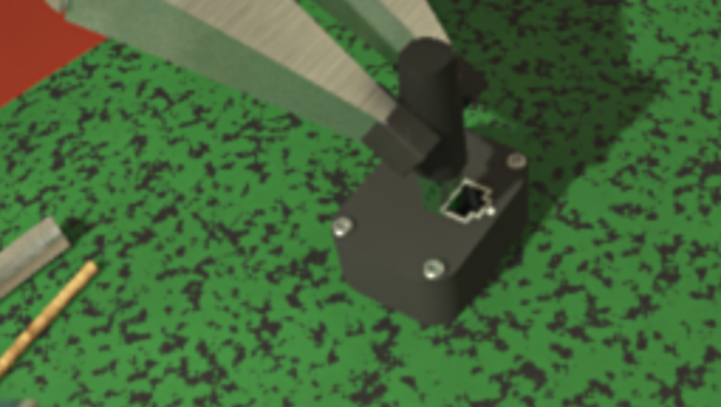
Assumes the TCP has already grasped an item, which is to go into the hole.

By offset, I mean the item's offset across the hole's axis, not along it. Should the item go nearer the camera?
No

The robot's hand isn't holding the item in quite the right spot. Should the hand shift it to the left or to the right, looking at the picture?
It should shift it to the right.
